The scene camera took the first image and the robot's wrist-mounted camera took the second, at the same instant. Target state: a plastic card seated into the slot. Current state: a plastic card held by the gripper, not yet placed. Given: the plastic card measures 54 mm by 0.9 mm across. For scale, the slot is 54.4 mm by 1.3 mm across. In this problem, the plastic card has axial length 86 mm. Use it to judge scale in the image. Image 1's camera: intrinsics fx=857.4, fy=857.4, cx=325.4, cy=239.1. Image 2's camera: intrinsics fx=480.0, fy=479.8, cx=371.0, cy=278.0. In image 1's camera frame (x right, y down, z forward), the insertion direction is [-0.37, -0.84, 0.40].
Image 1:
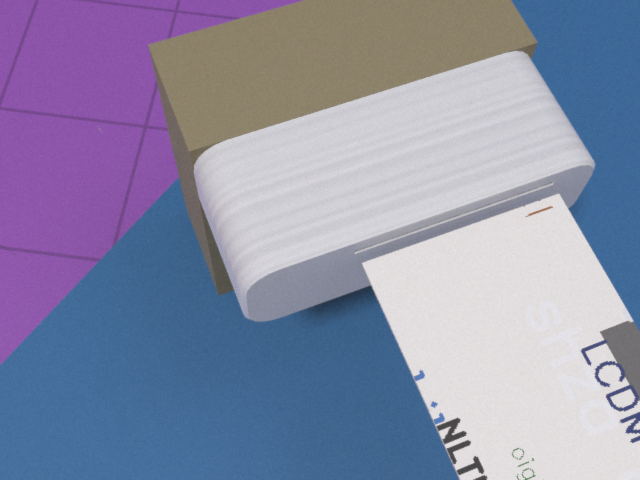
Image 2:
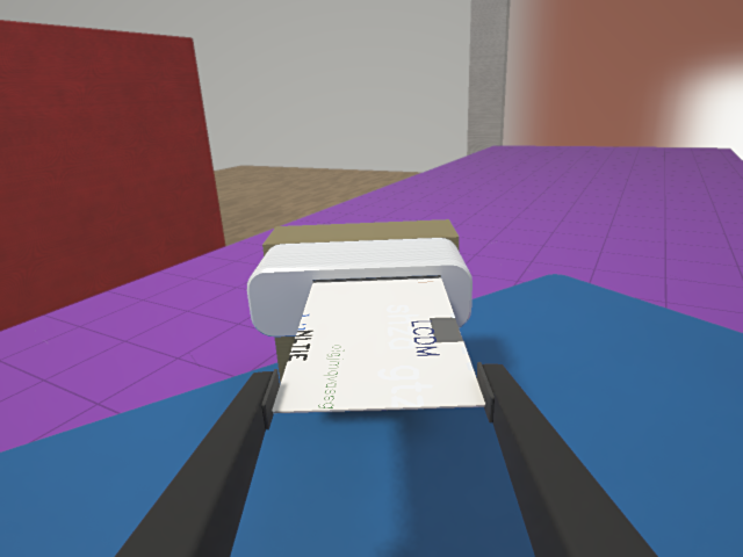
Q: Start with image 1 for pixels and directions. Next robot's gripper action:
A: It's lined up and straight, so guide it straight in.
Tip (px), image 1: (462, 227)
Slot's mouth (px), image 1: (456, 216)
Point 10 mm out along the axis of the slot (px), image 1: (474, 250)
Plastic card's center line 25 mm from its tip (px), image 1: (508, 316)
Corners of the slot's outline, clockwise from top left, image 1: (359, 249), (550, 182), (549, 185), (359, 251)
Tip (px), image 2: (376, 282)
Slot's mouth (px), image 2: (377, 279)
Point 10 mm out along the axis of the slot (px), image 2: (377, 288)
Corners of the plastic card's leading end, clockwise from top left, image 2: (316, 283), (438, 278), (438, 280), (316, 285)
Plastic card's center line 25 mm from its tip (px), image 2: (377, 307)
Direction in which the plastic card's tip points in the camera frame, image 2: [0.01, -0.37, 0.93]
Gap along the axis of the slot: 3.2 mm
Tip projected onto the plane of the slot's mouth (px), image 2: (376, 279)
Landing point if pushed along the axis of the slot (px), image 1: (456, 216)
